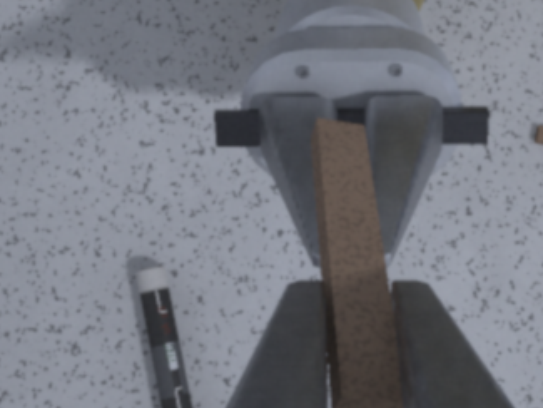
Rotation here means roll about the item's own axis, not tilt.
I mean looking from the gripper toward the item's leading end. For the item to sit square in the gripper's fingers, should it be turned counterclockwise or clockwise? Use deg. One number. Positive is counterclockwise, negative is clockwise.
14

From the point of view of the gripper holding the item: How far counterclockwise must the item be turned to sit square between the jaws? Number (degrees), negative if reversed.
14

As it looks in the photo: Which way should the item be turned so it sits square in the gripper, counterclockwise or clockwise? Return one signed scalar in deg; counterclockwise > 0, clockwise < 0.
14

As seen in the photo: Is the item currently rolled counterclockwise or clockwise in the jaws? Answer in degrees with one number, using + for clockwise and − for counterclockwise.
14
